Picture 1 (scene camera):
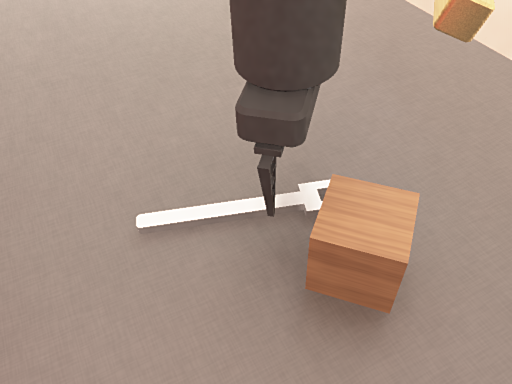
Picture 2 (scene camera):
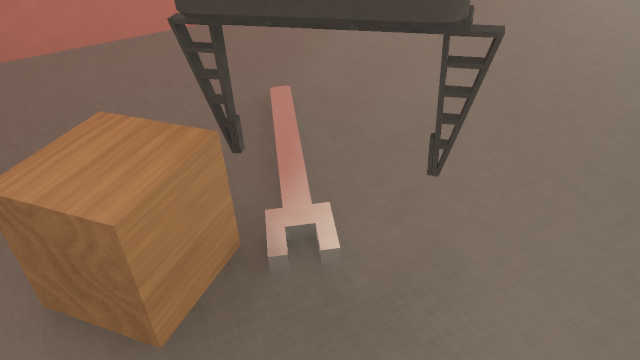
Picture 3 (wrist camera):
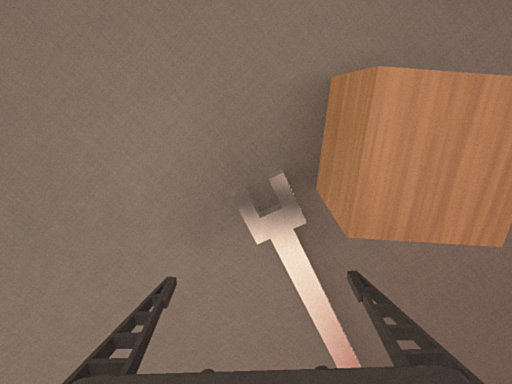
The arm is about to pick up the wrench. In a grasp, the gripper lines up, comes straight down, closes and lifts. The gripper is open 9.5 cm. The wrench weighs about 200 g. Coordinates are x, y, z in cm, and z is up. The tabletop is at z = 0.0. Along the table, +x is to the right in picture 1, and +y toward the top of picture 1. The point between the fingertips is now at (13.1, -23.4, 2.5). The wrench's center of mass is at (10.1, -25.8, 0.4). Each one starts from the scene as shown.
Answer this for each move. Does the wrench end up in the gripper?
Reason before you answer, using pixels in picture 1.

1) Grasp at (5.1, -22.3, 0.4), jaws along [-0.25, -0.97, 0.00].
Open fingertips: (176, 220) and (211, 147)
Their height above the table: 0.4 cm
Way in: a finger hits the wrench at (173, 216).
Answer: No

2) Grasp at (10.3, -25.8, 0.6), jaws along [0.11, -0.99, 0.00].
Open fingertips: (247, 168) and (258, 251)
Their height above the table: 0.6 cm
Way in: clear.
The fingers overlap it by 0.3 cm from their tips.
Width at the pads: 1.4 cm
Once gripped, the pads press on it head-on.
Weight: about 200 g
Center of mass: (249, 208), 0.2 cm horizontally from the middle of where it's gripped
The pads can hold that.
Answer: Yes
